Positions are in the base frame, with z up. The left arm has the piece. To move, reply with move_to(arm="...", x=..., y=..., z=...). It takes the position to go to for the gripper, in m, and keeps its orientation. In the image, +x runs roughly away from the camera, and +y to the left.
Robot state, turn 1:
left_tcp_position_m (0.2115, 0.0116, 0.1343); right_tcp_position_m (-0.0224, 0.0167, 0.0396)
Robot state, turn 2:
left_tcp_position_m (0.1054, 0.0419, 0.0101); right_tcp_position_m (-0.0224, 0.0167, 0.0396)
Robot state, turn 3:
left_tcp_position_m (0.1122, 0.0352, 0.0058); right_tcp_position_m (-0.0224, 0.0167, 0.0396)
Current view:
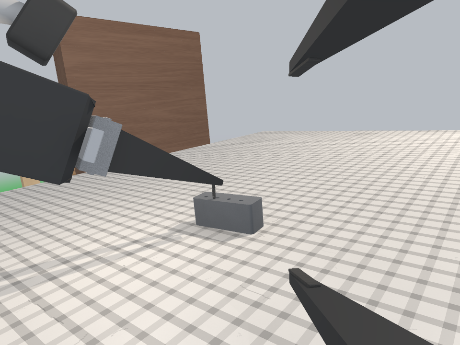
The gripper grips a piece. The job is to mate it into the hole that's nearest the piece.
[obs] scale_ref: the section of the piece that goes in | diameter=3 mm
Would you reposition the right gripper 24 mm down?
move_to(arm="right", x=-0.0224, y=0.0167, z=0.0156)
